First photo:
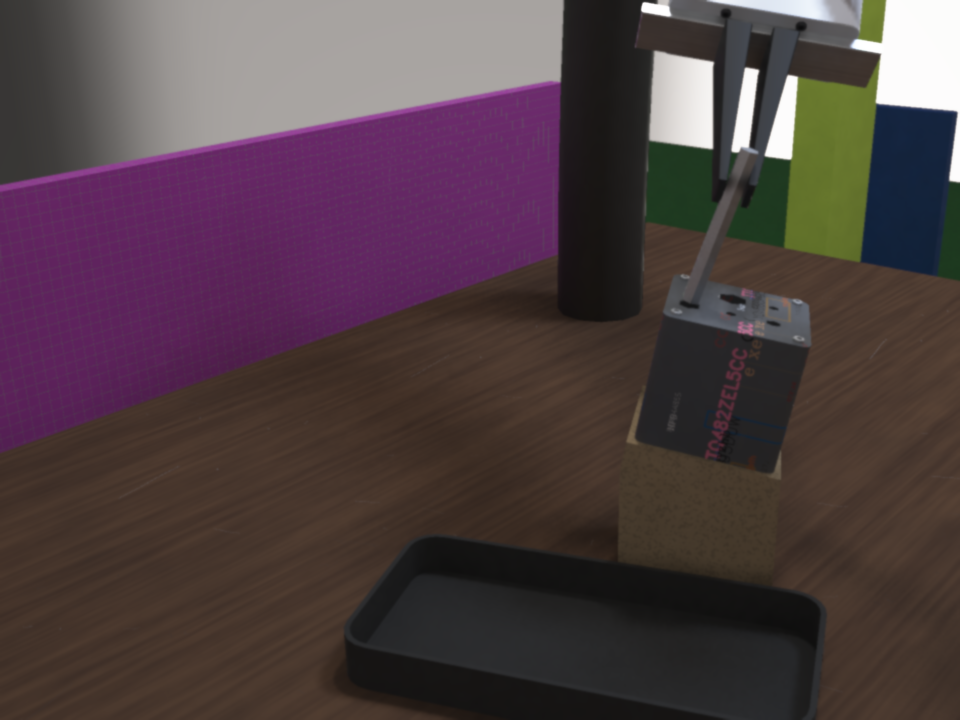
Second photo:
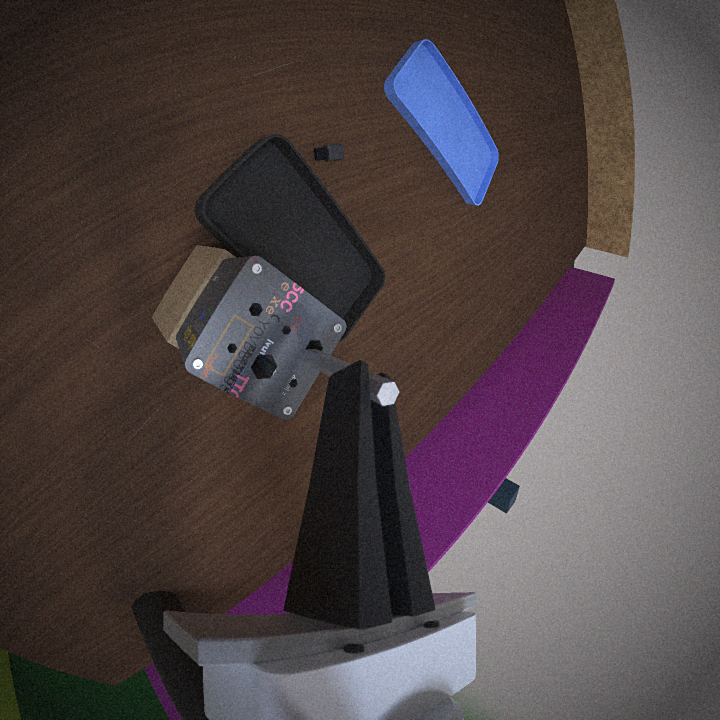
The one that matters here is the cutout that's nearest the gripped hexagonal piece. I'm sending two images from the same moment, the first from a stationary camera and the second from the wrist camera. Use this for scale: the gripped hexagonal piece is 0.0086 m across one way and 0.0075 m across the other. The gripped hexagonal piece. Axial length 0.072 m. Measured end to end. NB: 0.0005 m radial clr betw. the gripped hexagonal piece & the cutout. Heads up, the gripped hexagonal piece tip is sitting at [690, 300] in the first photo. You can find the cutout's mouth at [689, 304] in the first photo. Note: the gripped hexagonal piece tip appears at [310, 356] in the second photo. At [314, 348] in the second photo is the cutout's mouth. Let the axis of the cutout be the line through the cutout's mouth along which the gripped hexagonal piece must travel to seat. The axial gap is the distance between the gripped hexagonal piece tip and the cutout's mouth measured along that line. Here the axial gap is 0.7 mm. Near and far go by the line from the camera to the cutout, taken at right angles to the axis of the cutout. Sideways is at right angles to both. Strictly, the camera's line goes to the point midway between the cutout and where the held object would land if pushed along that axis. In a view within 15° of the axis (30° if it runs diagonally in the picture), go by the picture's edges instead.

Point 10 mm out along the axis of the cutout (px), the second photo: [323, 353]

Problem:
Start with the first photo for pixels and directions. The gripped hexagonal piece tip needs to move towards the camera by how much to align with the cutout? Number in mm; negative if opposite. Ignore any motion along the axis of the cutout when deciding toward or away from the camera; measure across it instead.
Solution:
4.4

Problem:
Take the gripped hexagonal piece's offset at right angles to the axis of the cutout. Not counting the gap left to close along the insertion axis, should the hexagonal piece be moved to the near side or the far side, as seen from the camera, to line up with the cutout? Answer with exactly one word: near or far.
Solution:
near
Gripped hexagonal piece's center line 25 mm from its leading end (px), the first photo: [710, 249]
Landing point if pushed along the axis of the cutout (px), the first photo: [689, 301]
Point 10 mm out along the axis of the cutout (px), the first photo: [694, 283]
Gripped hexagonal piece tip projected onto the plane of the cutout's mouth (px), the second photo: [310, 355]
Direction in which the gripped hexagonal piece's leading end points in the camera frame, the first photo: [-0.27, 0.86, 0.43]
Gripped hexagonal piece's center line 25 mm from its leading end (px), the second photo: [330, 365]

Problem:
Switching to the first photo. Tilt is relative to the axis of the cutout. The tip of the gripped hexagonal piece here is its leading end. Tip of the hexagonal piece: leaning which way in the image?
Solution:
Left

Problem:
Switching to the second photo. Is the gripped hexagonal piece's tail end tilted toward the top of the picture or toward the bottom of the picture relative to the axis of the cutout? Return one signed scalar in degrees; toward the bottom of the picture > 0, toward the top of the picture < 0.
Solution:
-1
